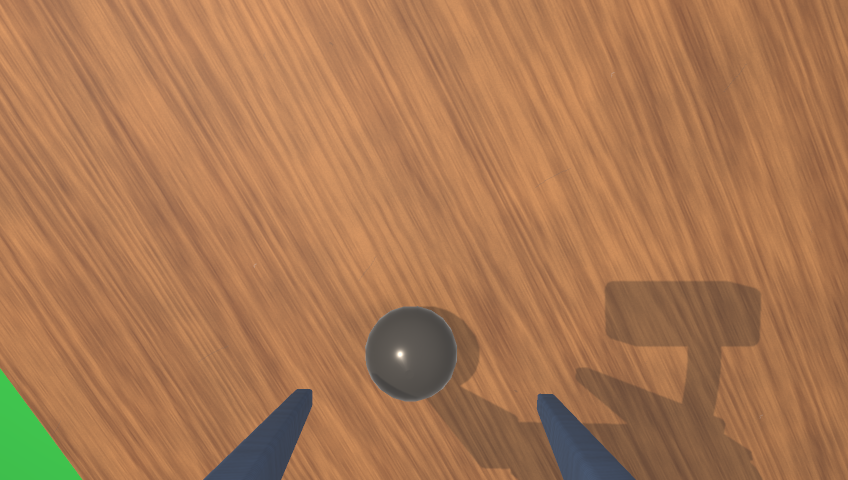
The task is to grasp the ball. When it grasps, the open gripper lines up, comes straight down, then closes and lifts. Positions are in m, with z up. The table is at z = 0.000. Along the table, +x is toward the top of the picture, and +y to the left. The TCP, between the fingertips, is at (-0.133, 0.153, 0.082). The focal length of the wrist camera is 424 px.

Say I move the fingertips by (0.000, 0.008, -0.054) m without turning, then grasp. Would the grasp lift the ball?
Yes
